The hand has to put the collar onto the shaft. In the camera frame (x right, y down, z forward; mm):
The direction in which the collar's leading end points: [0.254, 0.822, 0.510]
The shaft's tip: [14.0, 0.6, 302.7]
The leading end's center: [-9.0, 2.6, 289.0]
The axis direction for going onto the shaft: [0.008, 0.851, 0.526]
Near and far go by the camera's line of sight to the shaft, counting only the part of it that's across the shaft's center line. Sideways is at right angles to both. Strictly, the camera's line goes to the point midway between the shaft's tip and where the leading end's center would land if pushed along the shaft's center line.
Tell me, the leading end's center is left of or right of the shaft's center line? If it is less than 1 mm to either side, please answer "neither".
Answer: Left

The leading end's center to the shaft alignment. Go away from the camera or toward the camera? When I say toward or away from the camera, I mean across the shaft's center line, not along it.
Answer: Away

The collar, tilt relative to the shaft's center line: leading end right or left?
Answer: Right

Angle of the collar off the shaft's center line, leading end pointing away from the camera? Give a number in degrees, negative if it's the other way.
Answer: 0
